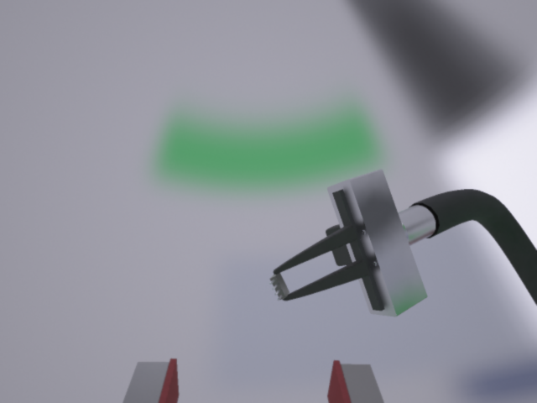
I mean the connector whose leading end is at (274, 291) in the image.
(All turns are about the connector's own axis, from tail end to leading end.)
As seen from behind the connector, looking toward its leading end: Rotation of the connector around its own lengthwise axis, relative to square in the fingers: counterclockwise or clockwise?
Clockwise

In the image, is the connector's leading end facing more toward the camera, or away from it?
Toward

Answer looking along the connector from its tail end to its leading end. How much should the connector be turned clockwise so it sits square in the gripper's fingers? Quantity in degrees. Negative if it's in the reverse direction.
-7.9

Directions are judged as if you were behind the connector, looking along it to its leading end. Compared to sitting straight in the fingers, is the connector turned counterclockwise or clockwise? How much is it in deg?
Clockwise, 7.9°
